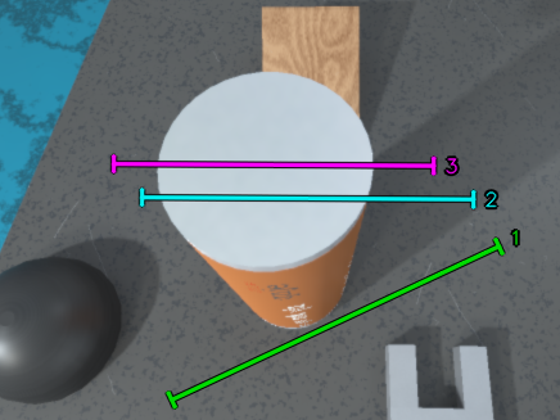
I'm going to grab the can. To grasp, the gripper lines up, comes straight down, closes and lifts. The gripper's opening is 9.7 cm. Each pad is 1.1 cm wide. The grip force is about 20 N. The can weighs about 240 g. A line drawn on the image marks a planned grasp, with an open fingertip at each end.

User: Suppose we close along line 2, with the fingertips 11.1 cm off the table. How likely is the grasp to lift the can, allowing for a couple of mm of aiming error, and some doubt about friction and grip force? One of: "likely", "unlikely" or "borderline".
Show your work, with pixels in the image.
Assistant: Open fingertips: [142, 197] and [473, 199]
Way in: clear.
The fingers overlap it by 2.3 cm from their tips.
Width at the pads: 5.3 cm
Once gripped, the pads press on it about 5° from head-on.
Weight: about 240 g
Center of mass: [284, 238], 0.2 cm horizontally from the middle of where it's gripped
The pads can hold that.
Answer: likely
